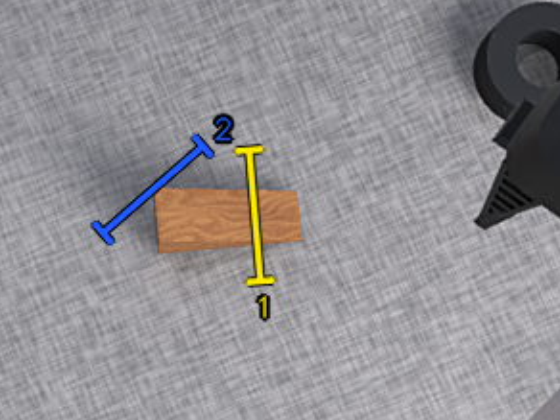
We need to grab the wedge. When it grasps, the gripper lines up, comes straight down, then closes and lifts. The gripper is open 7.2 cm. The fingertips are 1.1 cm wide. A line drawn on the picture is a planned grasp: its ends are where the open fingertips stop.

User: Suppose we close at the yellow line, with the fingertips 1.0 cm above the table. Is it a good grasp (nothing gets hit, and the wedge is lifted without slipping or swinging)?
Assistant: Yes.
